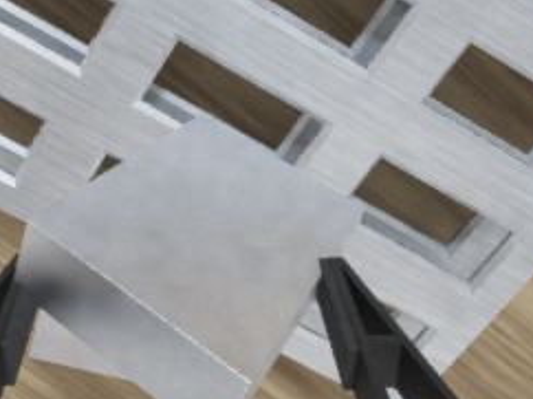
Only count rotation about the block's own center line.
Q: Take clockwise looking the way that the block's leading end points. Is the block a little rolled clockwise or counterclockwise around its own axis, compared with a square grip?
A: Clockwise
